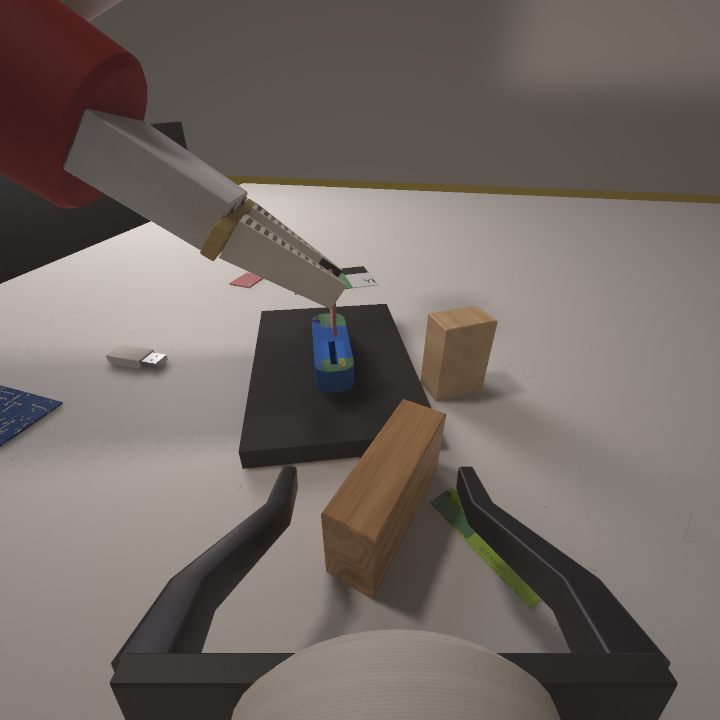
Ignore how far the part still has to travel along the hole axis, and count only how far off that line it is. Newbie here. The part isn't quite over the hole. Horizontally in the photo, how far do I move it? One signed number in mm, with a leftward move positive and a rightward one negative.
+1.0 mm
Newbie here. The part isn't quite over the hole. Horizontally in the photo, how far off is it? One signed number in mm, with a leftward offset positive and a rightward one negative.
-1.0 mm
